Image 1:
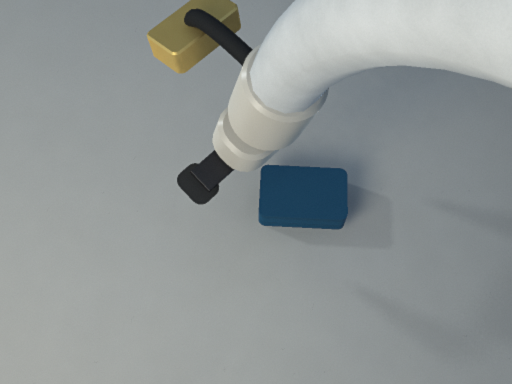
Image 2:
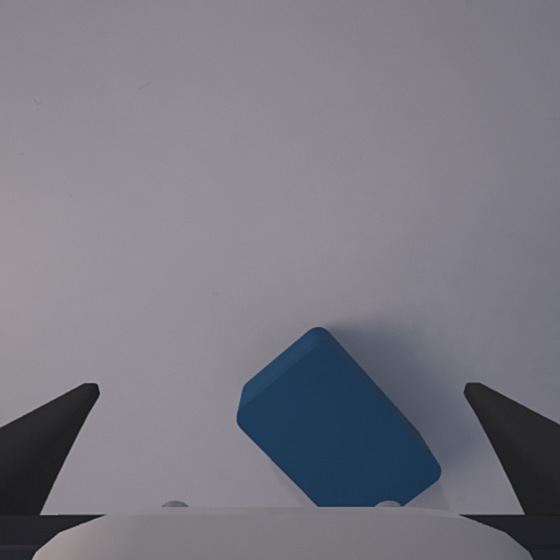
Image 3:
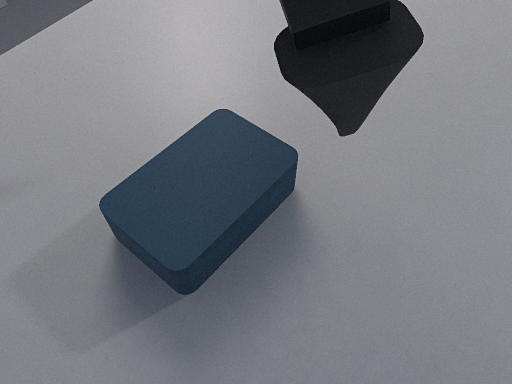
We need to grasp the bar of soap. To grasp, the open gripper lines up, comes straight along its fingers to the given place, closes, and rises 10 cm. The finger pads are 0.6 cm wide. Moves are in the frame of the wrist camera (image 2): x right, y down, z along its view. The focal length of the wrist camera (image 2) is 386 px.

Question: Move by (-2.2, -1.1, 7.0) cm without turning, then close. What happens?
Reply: A finger catches its edge, and pushes it aside.

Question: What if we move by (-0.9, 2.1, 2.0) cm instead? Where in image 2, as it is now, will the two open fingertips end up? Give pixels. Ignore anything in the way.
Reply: (100, 432) and (412, 432)

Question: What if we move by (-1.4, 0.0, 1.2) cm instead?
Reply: (74, 379) and (405, 378)
